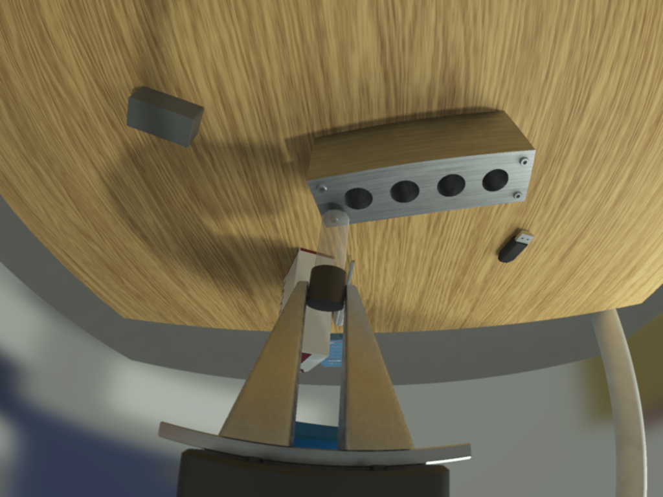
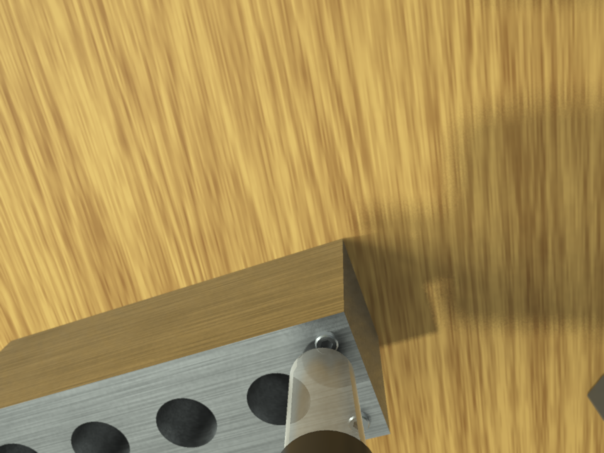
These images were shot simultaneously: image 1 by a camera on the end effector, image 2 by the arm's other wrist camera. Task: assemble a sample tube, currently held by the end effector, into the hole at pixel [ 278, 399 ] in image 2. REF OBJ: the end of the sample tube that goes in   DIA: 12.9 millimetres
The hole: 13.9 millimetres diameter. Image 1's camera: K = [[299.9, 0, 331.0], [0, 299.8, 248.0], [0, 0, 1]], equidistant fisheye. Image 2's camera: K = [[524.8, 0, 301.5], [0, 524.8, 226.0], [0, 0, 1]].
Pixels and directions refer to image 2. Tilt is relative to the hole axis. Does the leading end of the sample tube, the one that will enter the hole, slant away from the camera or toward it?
away

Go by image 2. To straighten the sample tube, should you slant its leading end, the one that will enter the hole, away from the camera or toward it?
toward

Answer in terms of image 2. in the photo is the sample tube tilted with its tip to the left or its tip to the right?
left

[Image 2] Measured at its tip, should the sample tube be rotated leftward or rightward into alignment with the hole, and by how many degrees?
Rightward, 2°

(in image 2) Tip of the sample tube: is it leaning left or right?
Left.

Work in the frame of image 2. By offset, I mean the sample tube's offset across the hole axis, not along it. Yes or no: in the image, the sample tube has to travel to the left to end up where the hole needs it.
Yes

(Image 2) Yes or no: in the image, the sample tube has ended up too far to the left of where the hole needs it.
No

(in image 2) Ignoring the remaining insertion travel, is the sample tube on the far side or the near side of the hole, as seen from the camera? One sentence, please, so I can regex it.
It is on the near side.
